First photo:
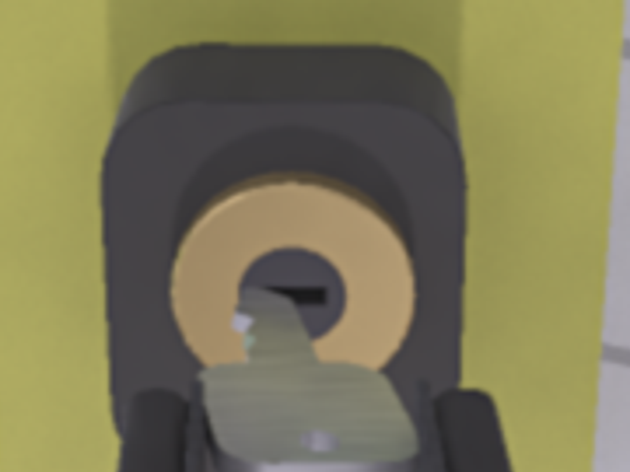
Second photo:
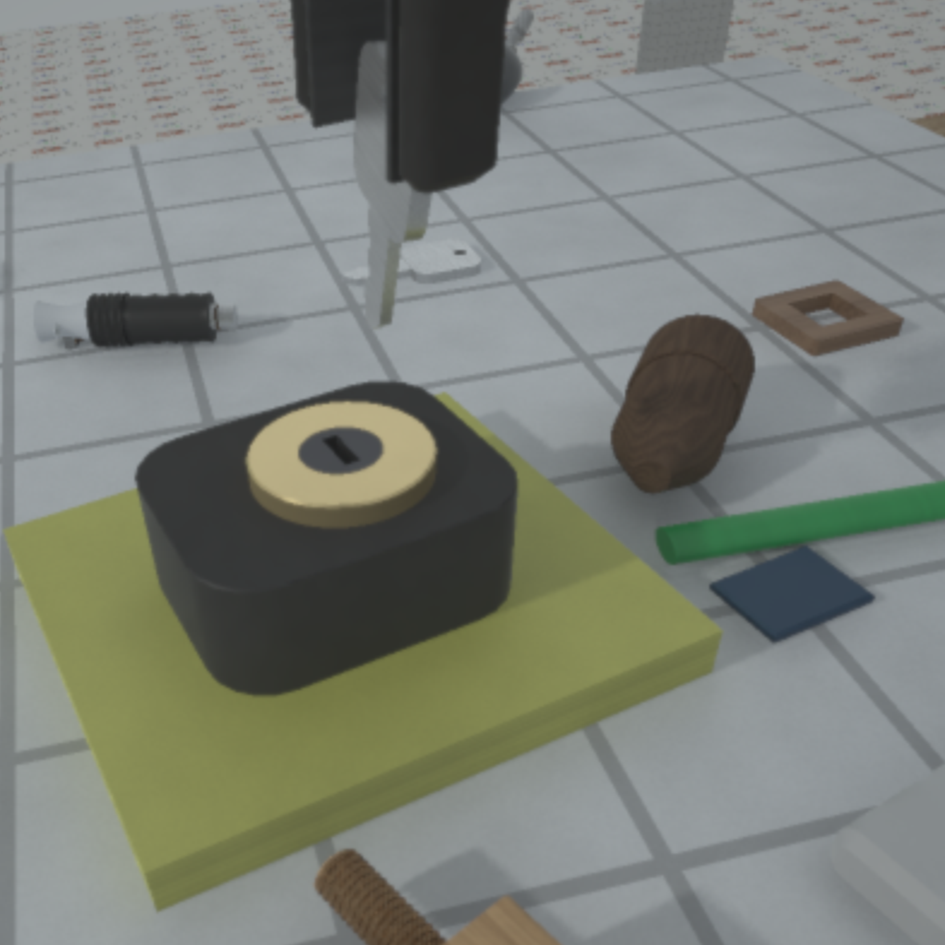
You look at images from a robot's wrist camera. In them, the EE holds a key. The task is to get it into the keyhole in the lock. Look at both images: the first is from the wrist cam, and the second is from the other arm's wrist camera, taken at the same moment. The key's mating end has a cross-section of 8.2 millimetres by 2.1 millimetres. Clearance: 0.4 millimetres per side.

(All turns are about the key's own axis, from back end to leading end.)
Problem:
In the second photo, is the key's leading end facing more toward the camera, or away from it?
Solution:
away
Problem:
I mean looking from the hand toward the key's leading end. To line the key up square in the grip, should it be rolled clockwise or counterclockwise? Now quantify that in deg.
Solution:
5.8° counterclockwise
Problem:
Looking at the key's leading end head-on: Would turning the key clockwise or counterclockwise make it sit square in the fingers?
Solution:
clockwise
